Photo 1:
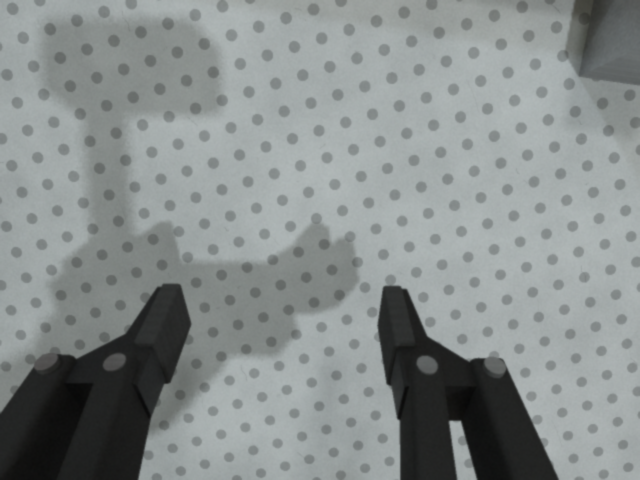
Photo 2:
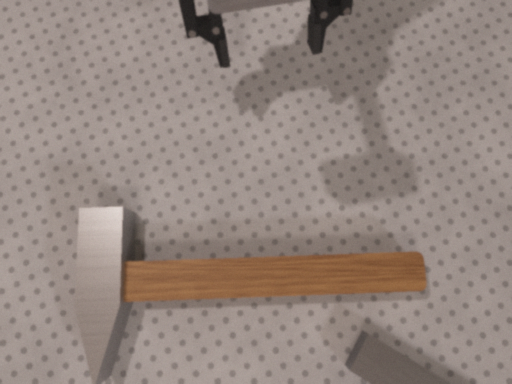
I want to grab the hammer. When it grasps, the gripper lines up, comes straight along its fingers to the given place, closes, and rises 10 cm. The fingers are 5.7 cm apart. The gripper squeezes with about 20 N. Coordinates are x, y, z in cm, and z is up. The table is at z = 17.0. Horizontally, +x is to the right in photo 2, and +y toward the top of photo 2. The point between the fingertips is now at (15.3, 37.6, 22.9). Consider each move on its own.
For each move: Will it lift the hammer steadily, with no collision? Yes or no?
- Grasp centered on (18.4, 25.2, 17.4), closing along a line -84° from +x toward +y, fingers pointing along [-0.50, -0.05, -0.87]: No
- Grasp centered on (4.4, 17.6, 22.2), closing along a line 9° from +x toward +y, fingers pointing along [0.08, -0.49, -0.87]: No
